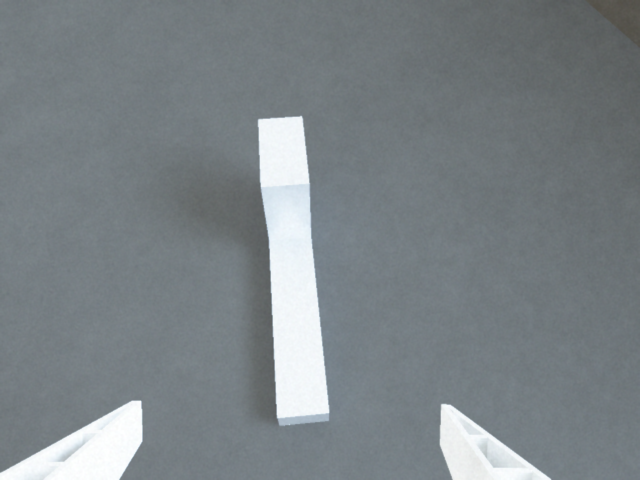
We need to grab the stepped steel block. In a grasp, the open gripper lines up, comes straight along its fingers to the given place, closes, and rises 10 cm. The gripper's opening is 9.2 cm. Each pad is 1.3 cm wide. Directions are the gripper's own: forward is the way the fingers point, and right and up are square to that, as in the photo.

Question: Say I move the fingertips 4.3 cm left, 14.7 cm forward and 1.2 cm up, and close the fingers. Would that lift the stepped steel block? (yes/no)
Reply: no

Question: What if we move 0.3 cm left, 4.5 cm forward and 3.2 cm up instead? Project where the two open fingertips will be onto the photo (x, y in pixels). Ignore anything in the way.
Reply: (173, 289) and (408, 291)
